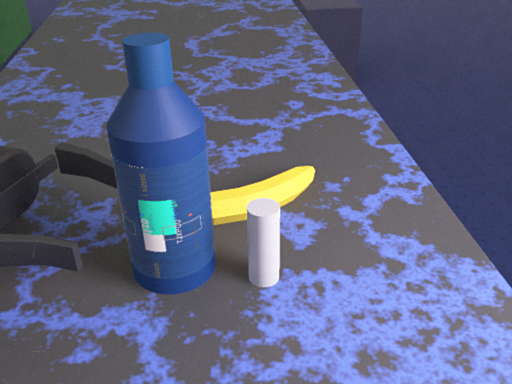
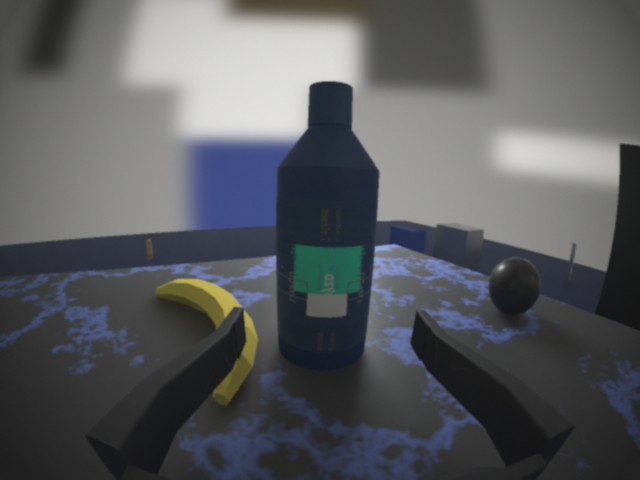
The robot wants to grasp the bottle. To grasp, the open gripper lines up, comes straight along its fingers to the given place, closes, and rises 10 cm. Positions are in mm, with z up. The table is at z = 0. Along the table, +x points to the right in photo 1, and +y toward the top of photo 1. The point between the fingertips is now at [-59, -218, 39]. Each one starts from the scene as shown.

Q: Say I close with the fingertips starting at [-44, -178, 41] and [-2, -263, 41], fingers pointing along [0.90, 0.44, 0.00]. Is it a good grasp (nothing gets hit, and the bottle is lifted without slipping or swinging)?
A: Yes

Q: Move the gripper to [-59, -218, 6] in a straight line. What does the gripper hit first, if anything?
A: The banana

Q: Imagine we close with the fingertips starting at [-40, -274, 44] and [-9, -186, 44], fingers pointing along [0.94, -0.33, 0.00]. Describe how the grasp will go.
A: It's held firmly, and lifts cleanly.

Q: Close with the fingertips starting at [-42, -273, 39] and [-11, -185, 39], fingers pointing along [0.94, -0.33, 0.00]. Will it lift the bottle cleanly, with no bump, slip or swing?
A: Yes

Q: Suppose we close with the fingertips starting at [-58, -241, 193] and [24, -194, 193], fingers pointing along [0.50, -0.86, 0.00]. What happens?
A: The fingers miss it, and close on air.

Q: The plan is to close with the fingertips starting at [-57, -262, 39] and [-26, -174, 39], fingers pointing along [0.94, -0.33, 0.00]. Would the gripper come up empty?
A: Yes.

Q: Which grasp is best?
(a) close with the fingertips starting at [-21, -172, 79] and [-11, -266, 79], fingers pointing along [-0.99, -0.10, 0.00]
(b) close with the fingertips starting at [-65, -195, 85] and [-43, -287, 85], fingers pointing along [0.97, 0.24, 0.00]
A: (a)

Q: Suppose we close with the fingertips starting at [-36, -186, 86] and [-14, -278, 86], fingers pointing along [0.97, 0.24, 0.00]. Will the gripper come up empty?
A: No.
